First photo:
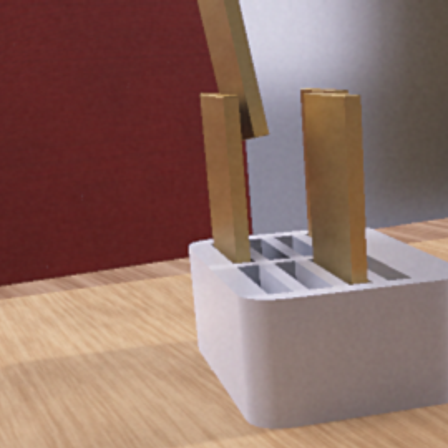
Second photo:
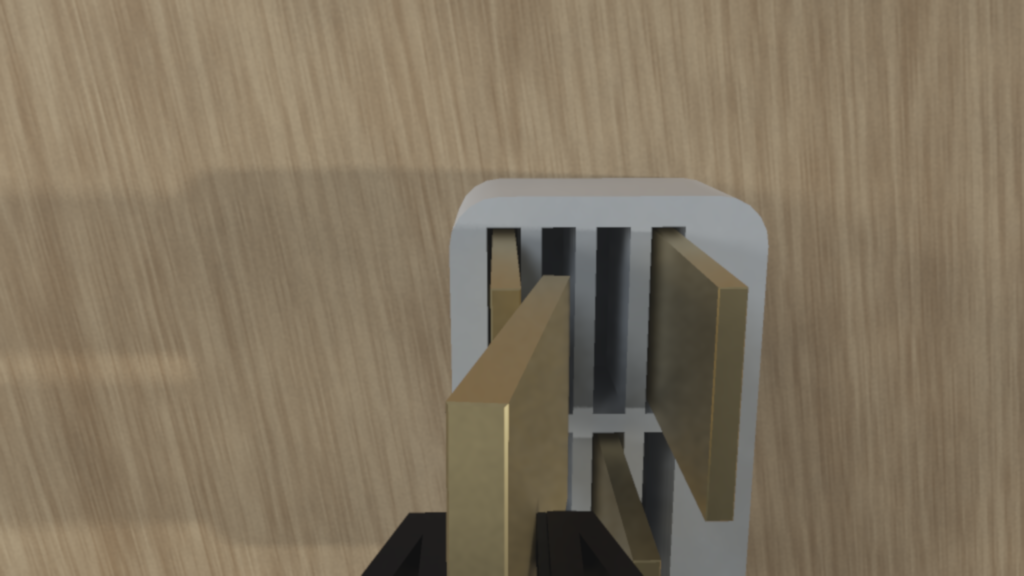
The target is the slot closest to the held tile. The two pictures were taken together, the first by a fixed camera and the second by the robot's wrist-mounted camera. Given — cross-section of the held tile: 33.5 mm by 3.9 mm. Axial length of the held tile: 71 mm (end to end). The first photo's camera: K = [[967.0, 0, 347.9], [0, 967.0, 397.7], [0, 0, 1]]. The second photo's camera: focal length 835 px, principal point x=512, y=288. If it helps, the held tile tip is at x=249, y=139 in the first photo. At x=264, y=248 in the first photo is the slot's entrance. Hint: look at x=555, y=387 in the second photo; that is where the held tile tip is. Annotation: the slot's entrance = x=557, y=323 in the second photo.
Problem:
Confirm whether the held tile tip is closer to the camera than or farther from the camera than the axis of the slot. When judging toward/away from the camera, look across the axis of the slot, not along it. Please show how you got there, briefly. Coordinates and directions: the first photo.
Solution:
The first photo: leading end at x=249, y=139, slot at x=264, y=248
The second photo: leading end at x=555, y=387, slot at x=557, y=323
Let g be the gap along the axis, d the offset away from the first photo's camera, and s the offset to the right in the first photo
s ≈ -2.1 mm
In the first photo it looks 29.9 mm out along the axis: 0.98 g + 0.18 d = 29.9
In the second photo it looks 9.2 mm out along the axis: 0.28 g - 0.86 d + 0.43 s = 9.2
Solving: g = 30.8 mm, d = -1.7 mm
Answer: Closer
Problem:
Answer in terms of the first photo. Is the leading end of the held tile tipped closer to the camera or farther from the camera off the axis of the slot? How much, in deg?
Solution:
4 deg closer
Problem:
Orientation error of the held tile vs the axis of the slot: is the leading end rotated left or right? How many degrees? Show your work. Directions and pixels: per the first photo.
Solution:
Leading end at x=249, y=139
30 mm back along its center line: x=223, y=25
If it were straight, that would be at x=240, y=22
The difference has a component of 17.8 px left
At about 3.77 px/mm, that's 17.8 / 3.77 = 4.7 mm
Its rear end leans asin(4.7 / 30) = 9° that way, so its leading end points right
Answer: 9 deg right
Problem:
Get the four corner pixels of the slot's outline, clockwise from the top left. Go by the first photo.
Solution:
x=241, y=239, x=261, y=238, x=291, y=258, x=269, y=260
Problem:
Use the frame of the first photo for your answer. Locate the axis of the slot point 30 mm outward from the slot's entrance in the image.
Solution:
x=257, y=141
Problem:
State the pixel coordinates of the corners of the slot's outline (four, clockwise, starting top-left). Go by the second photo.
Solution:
x=541, y=227, x=576, y=227, x=573, y=414, x=540, y=414
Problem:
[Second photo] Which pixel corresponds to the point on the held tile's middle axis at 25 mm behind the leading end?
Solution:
x=540, y=438
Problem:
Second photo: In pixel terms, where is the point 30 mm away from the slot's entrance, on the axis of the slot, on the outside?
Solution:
x=571, y=377
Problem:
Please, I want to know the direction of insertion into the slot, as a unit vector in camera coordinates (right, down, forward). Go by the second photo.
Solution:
[-0.02, -0.23, 0.97]
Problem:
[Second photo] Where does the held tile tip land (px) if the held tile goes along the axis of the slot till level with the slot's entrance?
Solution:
x=544, y=330
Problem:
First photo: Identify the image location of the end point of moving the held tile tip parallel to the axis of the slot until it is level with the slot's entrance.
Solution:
x=257, y=250
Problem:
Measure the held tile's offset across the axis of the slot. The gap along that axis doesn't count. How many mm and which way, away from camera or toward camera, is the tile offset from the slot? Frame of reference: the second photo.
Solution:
0.7 mm away from the camera.
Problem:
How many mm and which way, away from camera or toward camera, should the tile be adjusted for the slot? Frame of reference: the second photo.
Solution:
0.7 mm toward the camera.
